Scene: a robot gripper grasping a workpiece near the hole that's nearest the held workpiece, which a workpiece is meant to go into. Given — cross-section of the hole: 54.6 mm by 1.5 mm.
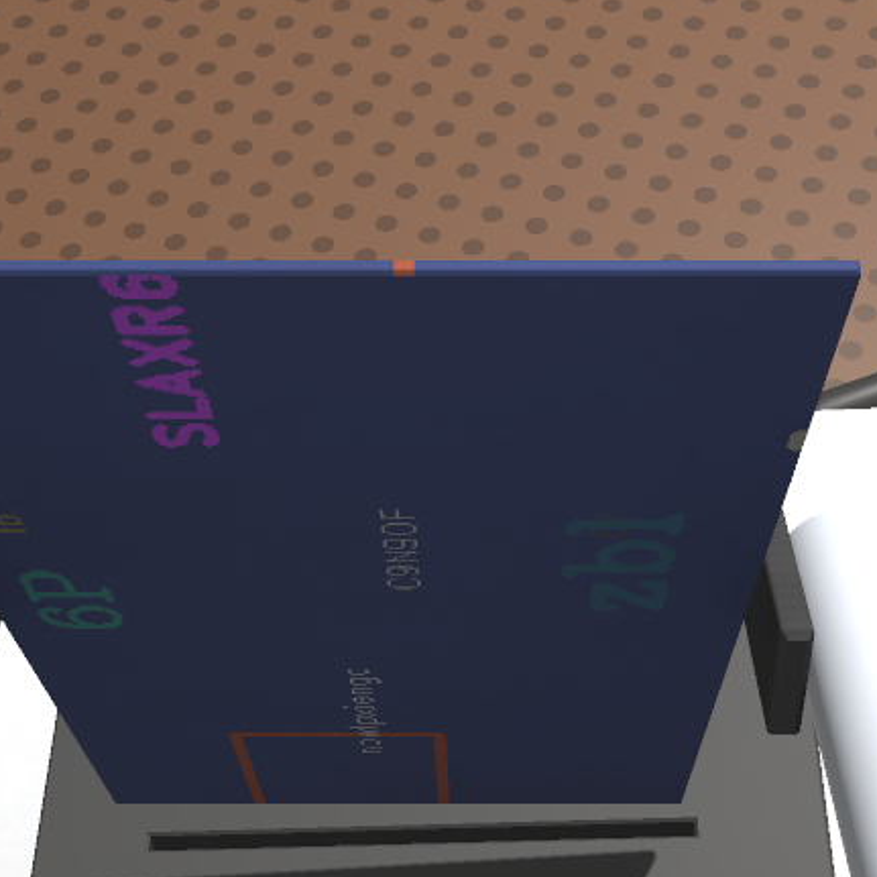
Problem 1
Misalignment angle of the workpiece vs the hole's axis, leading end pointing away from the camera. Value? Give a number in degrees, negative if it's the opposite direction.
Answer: +7.2
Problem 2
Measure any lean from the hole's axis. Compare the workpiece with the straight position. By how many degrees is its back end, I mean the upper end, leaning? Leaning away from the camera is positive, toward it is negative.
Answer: -7.2°
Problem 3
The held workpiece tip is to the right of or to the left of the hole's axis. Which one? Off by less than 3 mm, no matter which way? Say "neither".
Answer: neither
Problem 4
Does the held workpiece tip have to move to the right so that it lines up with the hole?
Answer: Yes
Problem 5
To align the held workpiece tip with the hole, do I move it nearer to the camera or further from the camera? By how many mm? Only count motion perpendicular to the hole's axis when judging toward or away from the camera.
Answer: Nearer, 1 mm
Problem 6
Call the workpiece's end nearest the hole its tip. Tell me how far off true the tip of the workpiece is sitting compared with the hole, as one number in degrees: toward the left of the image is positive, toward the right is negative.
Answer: 2.2°
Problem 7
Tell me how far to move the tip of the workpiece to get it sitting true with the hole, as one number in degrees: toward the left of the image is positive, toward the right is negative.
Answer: -2.2°
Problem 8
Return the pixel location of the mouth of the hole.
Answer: x=419, y=835
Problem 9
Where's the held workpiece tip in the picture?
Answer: x=398, y=800
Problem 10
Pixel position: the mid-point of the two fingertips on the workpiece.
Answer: x=372, y=555
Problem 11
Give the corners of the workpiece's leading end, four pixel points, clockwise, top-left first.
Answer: x=131, y=795, x=665, y=795, x=666, y=804, x=131, y=804
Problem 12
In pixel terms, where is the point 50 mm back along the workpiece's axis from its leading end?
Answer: x=367, y=574
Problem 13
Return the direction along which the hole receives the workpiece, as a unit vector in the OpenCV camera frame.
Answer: [0.07, 0.56, 0.83]
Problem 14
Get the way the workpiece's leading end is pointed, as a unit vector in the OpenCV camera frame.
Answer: [0.00, 0.47, 0.88]
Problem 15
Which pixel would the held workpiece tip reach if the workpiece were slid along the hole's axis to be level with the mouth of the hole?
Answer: x=407, y=832
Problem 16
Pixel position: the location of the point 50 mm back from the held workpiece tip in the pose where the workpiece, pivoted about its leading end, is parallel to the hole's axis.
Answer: x=321, y=507
